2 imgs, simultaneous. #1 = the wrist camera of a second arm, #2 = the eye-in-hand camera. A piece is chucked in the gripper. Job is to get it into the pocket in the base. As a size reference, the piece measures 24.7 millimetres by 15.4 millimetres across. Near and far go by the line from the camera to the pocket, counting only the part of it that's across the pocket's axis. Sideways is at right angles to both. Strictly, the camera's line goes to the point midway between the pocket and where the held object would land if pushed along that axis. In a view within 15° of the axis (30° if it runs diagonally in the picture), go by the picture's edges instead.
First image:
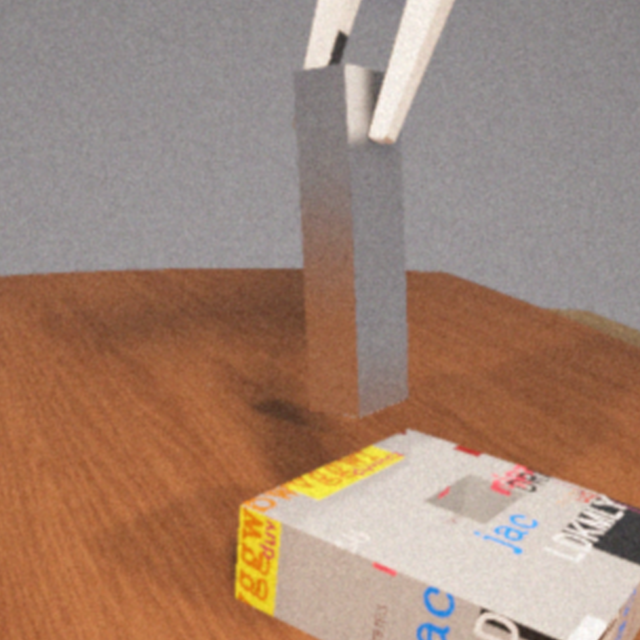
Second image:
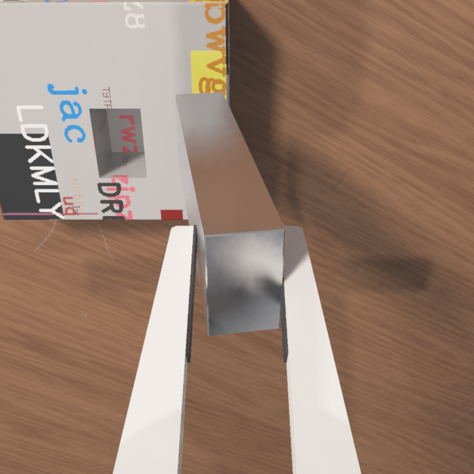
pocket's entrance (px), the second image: [119, 144]
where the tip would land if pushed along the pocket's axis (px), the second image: [203, 109]
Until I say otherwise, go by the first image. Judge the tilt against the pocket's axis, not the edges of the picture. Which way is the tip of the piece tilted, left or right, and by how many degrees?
Right, 8 degrees
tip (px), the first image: [360, 404]
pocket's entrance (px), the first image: [476, 497]
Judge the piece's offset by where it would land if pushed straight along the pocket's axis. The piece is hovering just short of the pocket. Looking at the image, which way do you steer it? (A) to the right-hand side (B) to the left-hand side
A
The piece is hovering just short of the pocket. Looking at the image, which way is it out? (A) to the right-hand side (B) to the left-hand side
B
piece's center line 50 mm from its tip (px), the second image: [219, 197]
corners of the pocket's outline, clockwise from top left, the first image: [422, 501], [469, 473], [526, 494], [485, 524]
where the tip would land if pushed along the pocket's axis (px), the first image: [352, 474]
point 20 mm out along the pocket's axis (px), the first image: [489, 428]
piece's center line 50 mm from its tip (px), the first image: [353, 217]
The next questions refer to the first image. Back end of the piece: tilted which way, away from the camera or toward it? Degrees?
Away from the camera, 4°
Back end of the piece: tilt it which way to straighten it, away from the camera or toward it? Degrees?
Toward the camera, 4°
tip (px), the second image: [200, 129]
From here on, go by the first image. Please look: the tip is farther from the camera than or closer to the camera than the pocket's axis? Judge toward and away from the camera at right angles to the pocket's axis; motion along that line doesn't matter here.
farther
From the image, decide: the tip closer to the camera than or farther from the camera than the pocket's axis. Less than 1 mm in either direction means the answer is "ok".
farther
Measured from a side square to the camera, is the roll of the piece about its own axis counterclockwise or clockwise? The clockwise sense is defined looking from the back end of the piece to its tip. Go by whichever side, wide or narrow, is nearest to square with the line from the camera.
clockwise
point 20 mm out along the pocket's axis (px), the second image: [108, 166]
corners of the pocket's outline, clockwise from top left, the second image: [89, 108], [140, 108], [147, 177], [99, 178]
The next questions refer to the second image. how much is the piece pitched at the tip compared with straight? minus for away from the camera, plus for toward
-4°
